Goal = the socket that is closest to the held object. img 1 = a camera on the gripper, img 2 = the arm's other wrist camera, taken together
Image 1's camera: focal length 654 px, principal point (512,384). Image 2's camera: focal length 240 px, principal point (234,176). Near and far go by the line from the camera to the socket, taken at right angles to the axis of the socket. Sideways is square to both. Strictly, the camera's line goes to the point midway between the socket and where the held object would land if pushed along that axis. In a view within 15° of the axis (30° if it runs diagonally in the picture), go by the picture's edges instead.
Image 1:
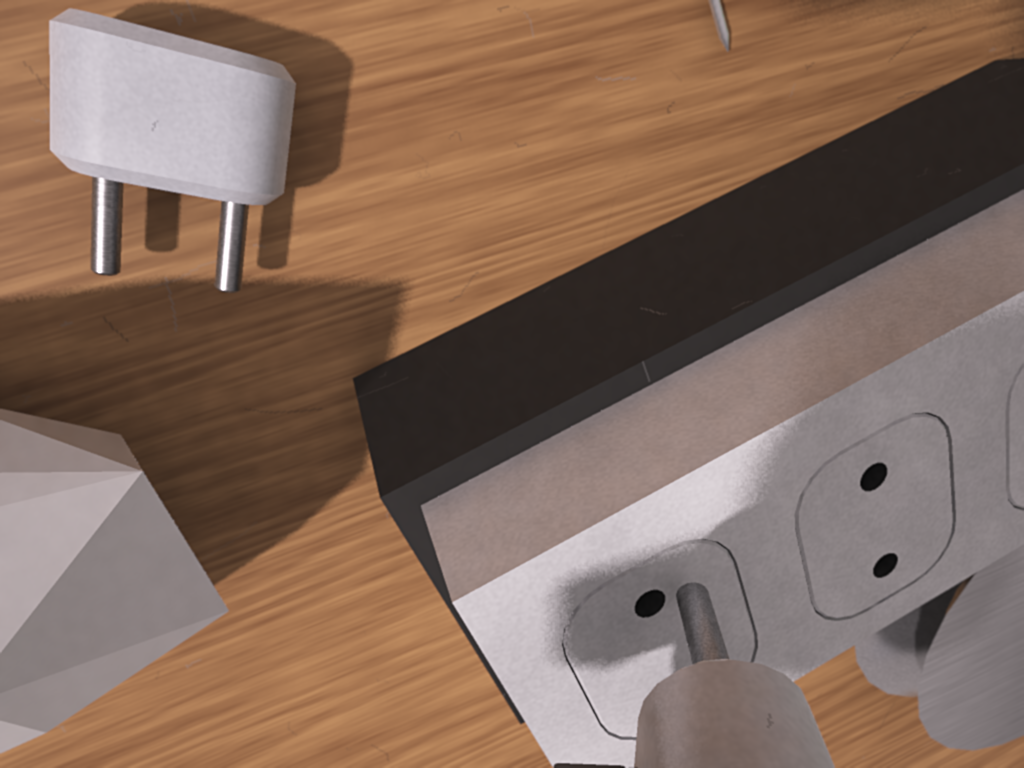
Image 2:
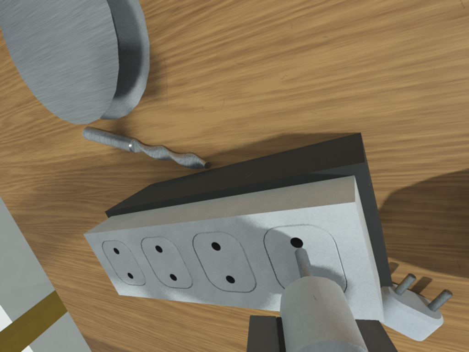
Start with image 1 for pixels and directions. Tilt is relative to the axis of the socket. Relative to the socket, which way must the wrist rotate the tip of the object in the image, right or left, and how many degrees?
Left, 18 degrees
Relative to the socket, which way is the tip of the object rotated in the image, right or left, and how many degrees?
Right, 18 degrees
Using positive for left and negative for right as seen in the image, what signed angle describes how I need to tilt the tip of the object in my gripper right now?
18°
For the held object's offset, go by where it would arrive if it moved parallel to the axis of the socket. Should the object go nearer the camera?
No
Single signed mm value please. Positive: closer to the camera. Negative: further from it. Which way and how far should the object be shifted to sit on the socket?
-1.3
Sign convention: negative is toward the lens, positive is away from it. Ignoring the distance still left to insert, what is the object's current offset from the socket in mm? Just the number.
-1.3
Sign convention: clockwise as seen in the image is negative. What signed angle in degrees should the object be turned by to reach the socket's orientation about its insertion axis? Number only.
21
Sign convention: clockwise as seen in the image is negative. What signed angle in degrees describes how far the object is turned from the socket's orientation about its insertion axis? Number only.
-21
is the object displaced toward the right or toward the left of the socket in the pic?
toward the right
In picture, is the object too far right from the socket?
Yes
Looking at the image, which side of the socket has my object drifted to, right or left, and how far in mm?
Right, 2.3 mm
